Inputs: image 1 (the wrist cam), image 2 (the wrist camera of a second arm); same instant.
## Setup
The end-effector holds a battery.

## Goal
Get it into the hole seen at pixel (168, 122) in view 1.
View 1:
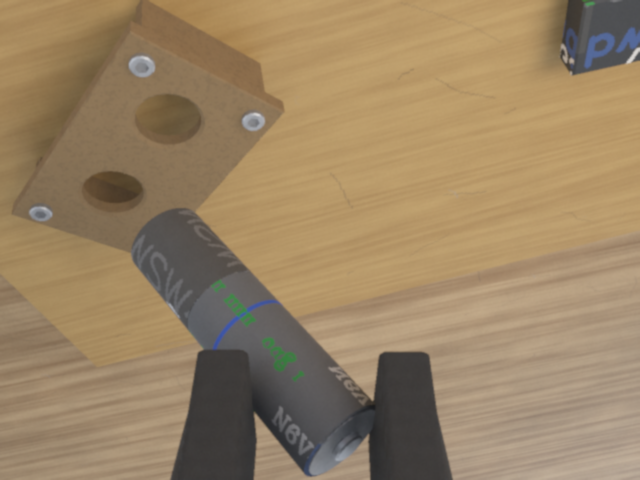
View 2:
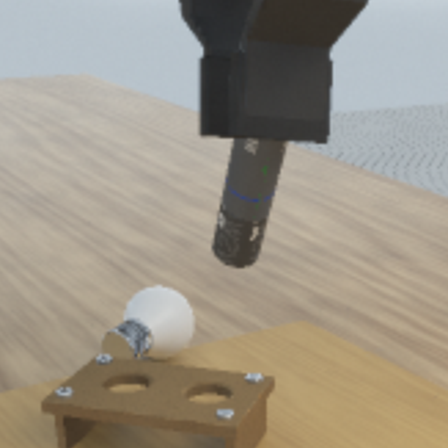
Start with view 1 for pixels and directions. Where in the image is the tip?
[165, 238]
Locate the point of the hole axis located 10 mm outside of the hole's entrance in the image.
[169, 151]
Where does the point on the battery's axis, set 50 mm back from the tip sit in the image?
[344, 442]
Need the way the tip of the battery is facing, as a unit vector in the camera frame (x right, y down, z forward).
[-0.63, -0.59, 0.50]
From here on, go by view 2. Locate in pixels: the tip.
[235, 251]
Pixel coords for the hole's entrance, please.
[207, 391]
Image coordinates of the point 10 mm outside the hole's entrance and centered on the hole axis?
[206, 362]
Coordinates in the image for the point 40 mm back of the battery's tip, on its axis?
[260, 142]
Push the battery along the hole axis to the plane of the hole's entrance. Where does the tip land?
[238, 387]
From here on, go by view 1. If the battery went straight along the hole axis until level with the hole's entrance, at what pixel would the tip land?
[163, 86]
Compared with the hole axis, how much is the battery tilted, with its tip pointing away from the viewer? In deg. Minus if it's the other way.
6
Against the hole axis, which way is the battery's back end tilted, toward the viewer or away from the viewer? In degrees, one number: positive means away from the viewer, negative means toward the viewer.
-6
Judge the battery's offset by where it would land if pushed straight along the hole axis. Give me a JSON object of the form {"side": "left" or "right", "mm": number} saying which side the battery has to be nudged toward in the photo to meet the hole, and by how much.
{"side": "right", "mm": 0.9}
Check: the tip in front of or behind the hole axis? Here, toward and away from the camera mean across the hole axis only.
In front
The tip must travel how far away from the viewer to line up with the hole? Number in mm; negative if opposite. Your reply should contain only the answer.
10.3
